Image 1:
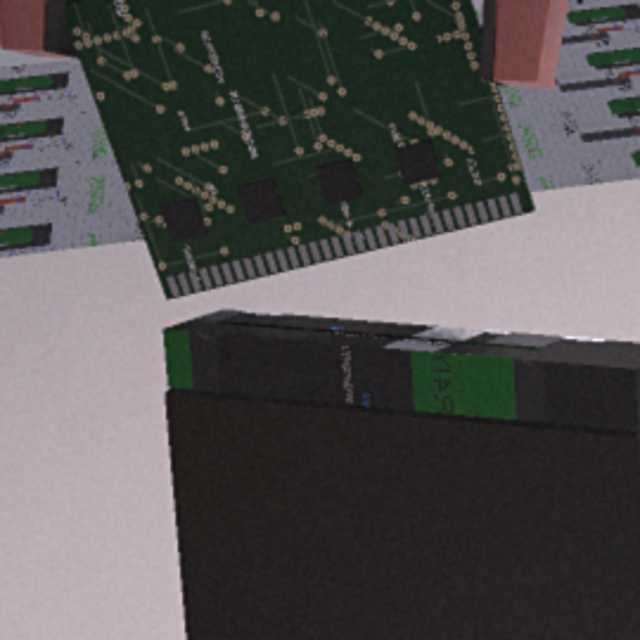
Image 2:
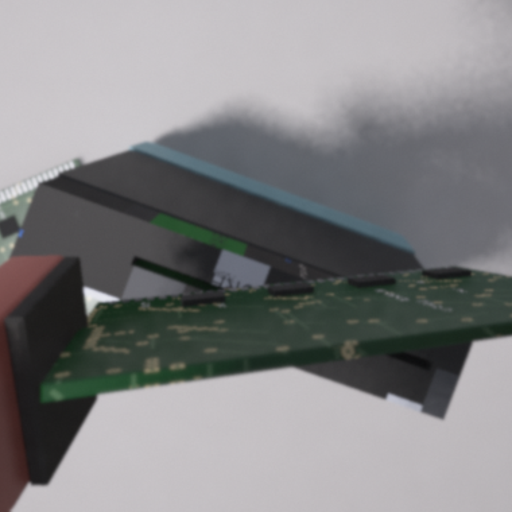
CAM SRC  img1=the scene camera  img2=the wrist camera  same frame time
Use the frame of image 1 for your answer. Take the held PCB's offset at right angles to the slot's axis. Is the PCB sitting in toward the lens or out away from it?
in
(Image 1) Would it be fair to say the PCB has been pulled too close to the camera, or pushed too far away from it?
pulled
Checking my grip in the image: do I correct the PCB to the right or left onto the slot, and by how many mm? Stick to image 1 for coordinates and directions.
Right, 4 mm
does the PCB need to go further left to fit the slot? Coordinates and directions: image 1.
no
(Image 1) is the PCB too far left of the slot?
yes
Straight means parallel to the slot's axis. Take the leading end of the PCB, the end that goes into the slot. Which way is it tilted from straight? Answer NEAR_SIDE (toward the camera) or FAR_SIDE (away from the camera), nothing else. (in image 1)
FAR_SIDE
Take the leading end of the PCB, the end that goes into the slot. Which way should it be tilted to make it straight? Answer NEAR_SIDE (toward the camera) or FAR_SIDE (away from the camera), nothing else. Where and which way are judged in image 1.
NEAR_SIDE
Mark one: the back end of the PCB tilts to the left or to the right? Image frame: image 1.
left
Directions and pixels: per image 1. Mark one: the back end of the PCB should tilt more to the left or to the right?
right
